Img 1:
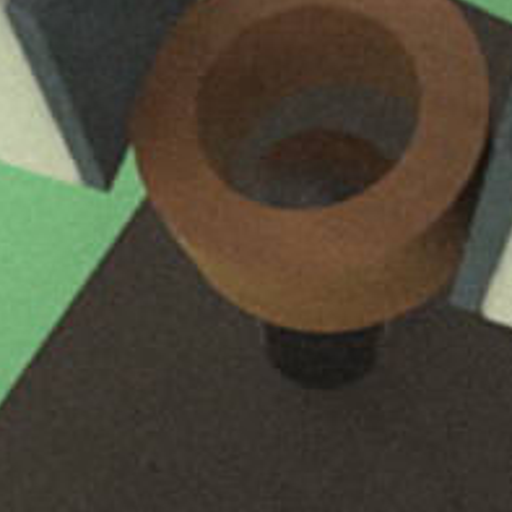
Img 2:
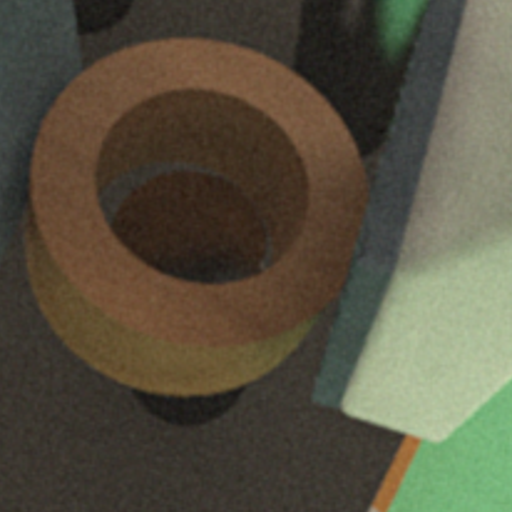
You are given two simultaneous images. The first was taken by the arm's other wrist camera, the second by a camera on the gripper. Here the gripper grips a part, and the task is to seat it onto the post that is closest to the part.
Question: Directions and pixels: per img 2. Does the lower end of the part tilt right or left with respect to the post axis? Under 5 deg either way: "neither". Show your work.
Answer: Lower end at (178, 247)
10 mm back along its center line: (196, 201)
If it were straight, that would be at (177, 199)
The difference has a component of 18.8 px right
At about 11.31 px/mm, that's 18.8 / 11.31 = 1.7 mm
Its rear end leans asin(1.7 / 10) = 10° that way, so its lower end points left
=> left
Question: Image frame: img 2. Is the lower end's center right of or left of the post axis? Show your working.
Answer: Lower end at (178, 247), post at (187, 239)
Gap along the axis ≈ 2.5 mm
Pushed straight on, it lands at (178, 258)
Its miss has a component of 9.2 px left
Scale that way ≈ 10.11 px/mm
Offset = 9.2 / 10.11 = 0.9 mm
=> left
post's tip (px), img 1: (323, 205)
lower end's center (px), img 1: (333, 174)
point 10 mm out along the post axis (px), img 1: (323, 160)
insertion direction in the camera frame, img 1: [0.00, 0.48, 0.88]
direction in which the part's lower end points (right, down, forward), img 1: [0.17, 0.49, 0.86]
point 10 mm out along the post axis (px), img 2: (187, 192)
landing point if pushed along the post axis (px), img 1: (333, 185)
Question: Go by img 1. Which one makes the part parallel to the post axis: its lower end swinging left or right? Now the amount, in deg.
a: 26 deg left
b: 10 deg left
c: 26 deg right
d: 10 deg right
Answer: b
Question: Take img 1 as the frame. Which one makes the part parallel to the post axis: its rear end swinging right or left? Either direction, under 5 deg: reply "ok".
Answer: right
